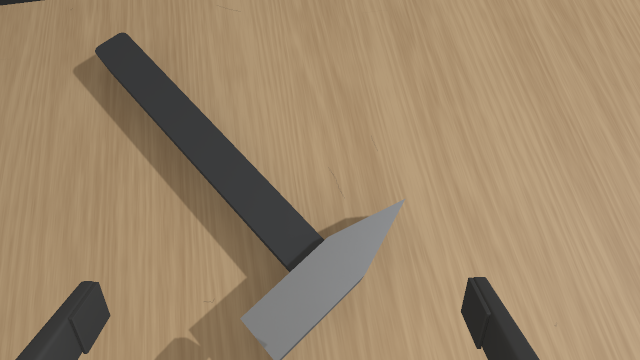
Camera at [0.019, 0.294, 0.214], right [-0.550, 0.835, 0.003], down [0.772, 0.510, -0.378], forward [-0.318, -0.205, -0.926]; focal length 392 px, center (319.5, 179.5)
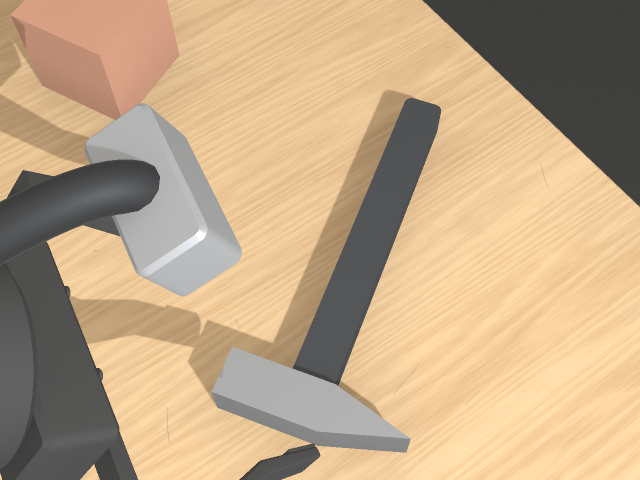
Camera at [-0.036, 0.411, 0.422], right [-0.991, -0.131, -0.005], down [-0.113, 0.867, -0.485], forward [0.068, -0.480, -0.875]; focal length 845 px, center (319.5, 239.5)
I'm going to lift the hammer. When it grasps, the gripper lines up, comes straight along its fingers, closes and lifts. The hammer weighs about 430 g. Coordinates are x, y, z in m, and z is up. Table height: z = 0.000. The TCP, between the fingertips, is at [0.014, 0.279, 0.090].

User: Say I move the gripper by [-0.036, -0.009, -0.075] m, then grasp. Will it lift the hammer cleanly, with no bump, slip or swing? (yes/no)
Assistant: no

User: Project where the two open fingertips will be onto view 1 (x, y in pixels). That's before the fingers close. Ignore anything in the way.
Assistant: [217, 242] and [428, 240]

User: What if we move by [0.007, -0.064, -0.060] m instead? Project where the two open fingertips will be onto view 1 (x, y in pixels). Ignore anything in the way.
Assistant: [61, 246] and [291, 244]

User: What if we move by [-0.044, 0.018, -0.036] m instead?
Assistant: [256, 239] and [518, 236]

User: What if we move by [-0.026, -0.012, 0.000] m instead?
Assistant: [137, 210] and [466, 206]
